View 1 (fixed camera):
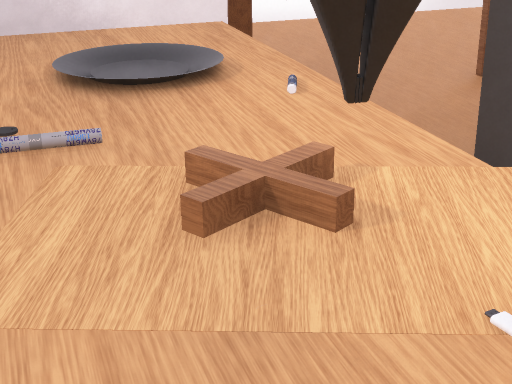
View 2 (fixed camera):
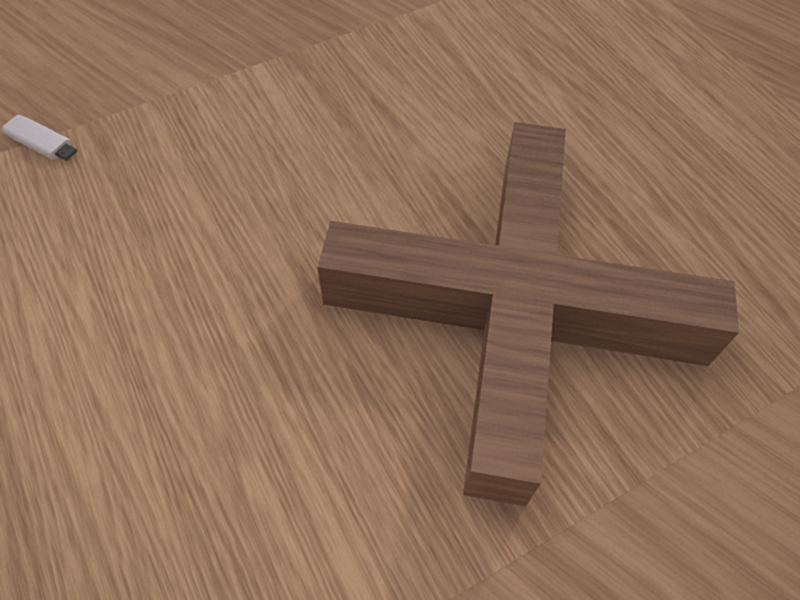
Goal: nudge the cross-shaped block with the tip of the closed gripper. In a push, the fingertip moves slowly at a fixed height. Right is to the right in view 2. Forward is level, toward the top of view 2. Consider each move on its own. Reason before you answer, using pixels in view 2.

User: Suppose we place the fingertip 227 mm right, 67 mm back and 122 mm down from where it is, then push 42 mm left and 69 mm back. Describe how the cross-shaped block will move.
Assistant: Center of mass: (519, 293)
Path: (728, 236) to (666, 373)
Looking along the push, its line passes 66 mm left of the center of mass.
Pushing on the left turns it clockwise.
Answer: It slides, and turns clockwise by about 25° (seen from above).

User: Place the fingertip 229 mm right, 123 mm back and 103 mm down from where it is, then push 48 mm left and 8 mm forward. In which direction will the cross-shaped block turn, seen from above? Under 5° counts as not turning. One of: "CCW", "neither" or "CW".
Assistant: Center of mass: (519, 293)
Path: (789, 321) to (662, 301)
The line of the push goes through the center of mass.
That leaves almost no lever to turn it.
Answer: neither

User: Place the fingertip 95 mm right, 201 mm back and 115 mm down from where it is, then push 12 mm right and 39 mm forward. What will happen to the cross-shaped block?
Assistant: Center of mass: (519, 293)
Path: (453, 531) to (481, 425)
Looking along the push, its line passes 1 mm left of the center of mass.
That leaves almost no lever to turn it.
Answer: It slides along with almost no turn.

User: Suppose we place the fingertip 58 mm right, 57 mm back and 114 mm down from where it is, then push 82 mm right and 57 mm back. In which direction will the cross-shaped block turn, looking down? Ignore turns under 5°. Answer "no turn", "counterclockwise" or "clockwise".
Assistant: Center of mass: (519, 293)
Path: (358, 202) to (554, 313)
The line of the push goes through the center of mass.
That leaves almost no lever to turn it.
Answer: no turn

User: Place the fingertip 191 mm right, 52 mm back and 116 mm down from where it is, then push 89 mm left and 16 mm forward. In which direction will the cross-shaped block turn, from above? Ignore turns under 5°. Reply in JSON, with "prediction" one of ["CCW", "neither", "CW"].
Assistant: Center of mass: (519, 293)
Path: (647, 199) to (452, 171)
Looking along the push, its line passes 63 mm right of the center of mass.
Pushing on the right turns it counterclockwise.
Answer: {"prediction": "CCW"}
